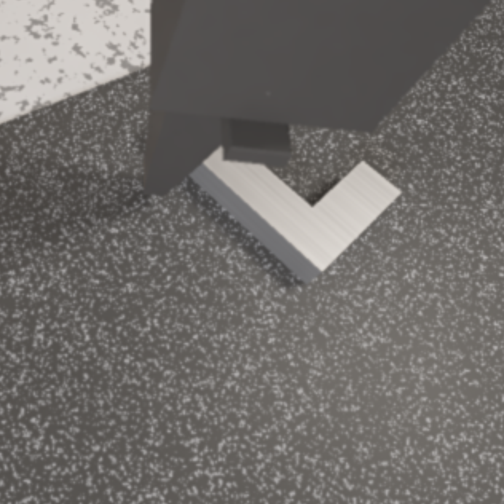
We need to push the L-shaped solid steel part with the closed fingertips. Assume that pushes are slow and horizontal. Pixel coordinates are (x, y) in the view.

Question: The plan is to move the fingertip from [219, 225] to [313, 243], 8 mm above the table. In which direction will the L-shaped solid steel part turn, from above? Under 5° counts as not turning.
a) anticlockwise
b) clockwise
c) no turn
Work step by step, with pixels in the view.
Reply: In the view, it goes mostly right.
The center of mass is at [274, 193].
The push's line passes below the center of mass.
Pushing right, below the center of mass, turns it counterclockwise.
Answer: a
